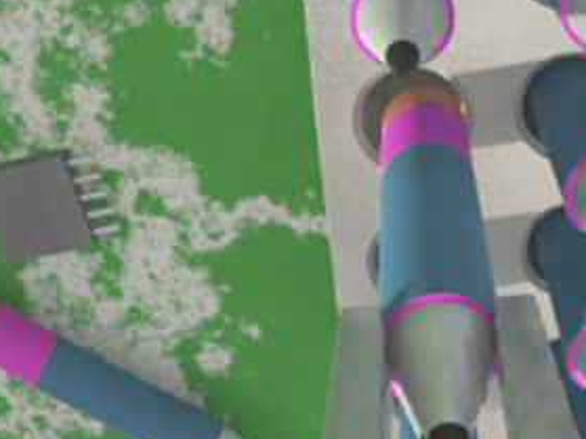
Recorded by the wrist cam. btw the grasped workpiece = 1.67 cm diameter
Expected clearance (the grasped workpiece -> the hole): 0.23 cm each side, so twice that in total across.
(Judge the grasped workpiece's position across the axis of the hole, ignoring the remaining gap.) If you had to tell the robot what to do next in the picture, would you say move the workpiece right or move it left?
I'd say move it left.
